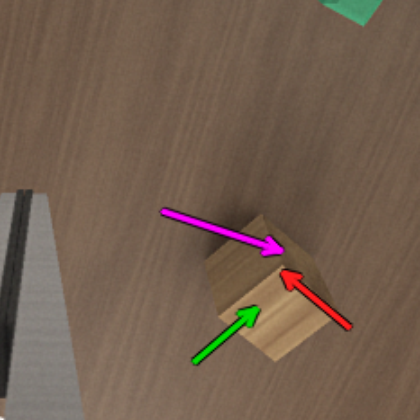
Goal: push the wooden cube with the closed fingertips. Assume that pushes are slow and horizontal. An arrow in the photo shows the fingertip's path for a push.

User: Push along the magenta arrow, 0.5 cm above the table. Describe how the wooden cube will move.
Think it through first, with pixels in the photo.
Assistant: The push goes from [163, 211] to [279, 250].
In the photo, it goes mostly right.
The center of mass is at [268, 285]. Projected to the push's height, it's at [261, 267].
The push's line passes above the center of mass.
Pushing right, above the center of mass, turns it clockwise.
Answer: It slides, and turns clockwise by about 45° (seen from above).
